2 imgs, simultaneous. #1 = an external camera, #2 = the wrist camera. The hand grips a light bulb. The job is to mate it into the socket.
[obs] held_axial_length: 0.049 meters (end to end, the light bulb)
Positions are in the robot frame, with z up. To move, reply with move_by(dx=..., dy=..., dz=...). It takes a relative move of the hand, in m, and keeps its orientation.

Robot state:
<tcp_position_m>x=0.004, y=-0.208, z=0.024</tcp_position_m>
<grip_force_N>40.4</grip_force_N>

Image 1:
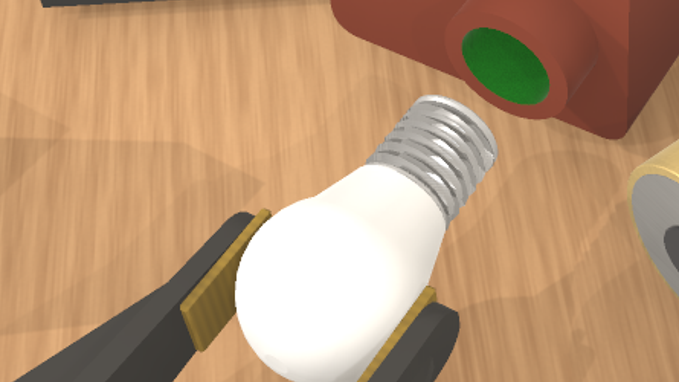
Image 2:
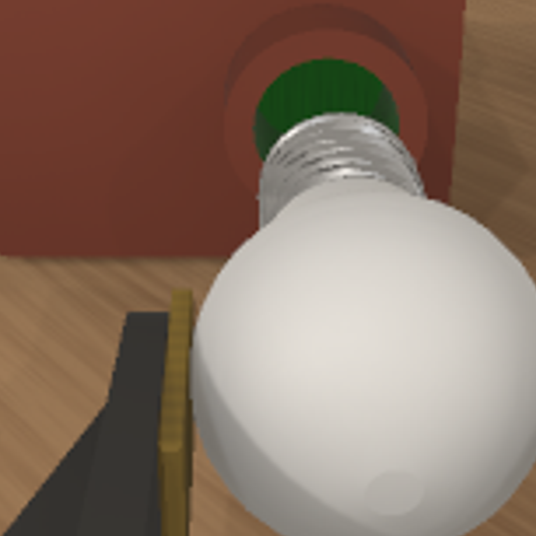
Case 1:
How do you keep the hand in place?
move_by(dx=0.000, dy=0.000, dz=0.000)
